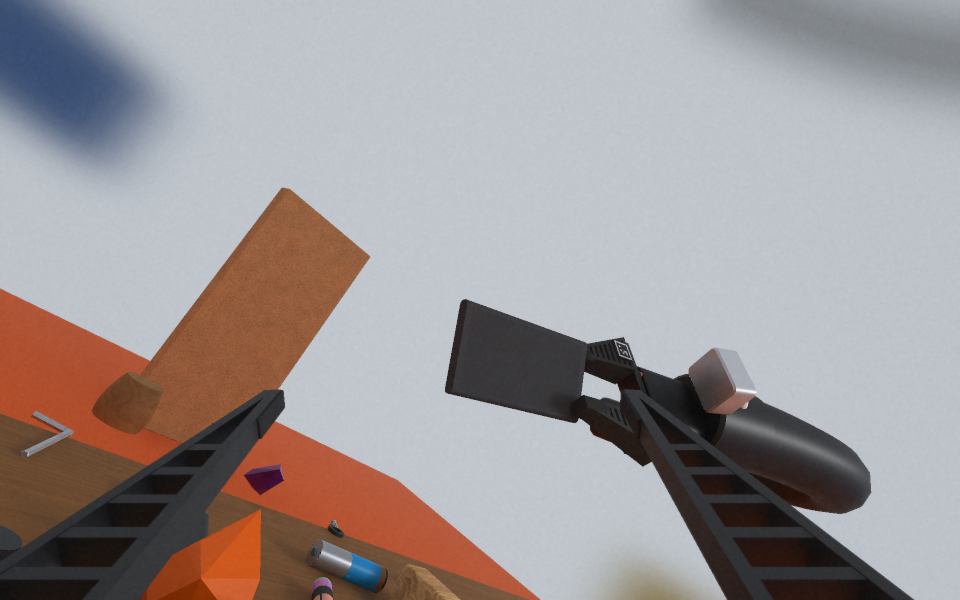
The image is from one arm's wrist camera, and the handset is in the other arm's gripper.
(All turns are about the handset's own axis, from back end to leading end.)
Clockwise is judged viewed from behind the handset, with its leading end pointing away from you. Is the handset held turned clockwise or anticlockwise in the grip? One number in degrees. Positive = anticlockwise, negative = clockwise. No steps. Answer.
30
